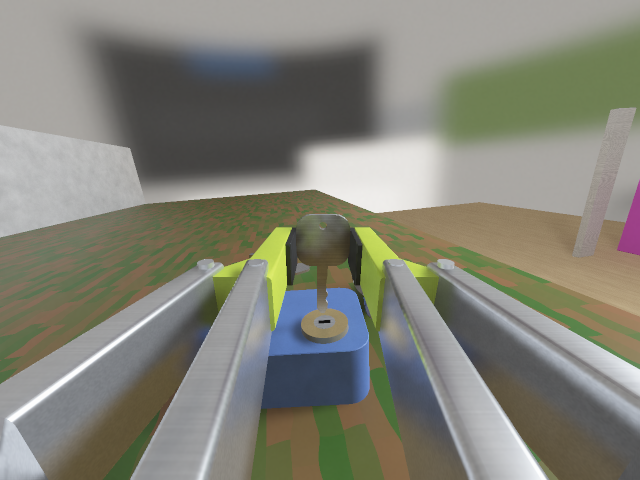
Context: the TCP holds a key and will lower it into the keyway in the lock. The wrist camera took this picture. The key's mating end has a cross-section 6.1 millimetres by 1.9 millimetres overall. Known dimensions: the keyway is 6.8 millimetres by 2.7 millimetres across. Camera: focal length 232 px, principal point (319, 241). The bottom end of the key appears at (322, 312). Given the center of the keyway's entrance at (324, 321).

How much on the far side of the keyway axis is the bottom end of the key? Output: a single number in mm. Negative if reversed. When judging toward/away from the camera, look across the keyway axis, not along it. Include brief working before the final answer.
Bottom at (322, 312), keyway at (324, 321)
Gap along the axis ≈ 4.3 mm
Pushed straight in, it lands at (323, 318)
Its miss has a component of 3.3 px farther from the camera
Scale that way ≈ 1.09 px/mm
Offset = 3.3 / 1.09 = 3.0 mm
=> 3.0

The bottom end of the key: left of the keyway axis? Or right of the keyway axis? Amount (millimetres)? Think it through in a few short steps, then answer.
Bottom at (322, 312), keyway at (324, 321)
Gap along the axis ≈ 4.3 mm
Pushed straight in, it lands at (323, 318)
Its miss has a component of 1.2 px left
Scale that way ≈ 1.77 px/mm
Offset = 1.2 / 1.77 = 0.7 mm
=> 0.7 mm left

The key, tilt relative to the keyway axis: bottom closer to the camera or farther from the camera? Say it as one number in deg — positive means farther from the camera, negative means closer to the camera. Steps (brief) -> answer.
If it were straight, the key would be seen about 56° from end-on
It's seen about 54° from end-on
Its tail end leans 56 - 54 = 2° closer to the camera, so its bottom points farther from the camera
=> 2

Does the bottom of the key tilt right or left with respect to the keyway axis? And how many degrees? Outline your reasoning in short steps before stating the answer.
Bottom at (322, 312)
50 mm back along its center line: (323, 226)
If it were straight, that would be at (316, 225)
The difference has a component of 6.9 px right
At about 2.01 px/mm, that's 6.9 / 2.01 = 3.4 mm
Its tail end leans asin(3.4 / 50) = 4° that way, so its bottom points left
=> 4° left
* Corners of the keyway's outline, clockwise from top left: (318, 320), (330, 319), (330, 322), (318, 323)
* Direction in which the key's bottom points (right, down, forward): [0.00, 0.95, 0.32]
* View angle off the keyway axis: 54°
